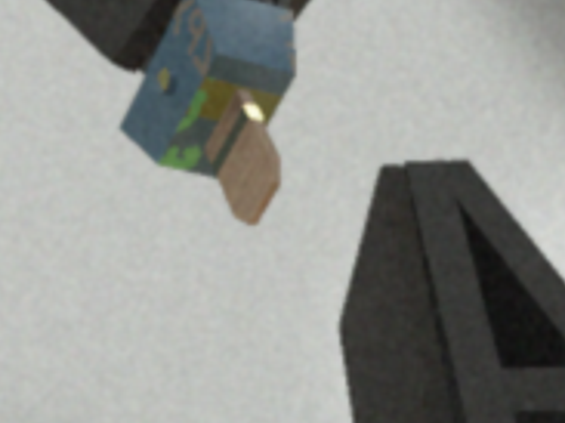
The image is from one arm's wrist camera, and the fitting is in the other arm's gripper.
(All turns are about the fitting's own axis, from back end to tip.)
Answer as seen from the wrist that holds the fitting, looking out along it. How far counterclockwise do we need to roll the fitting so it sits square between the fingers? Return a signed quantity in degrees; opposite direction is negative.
10.3
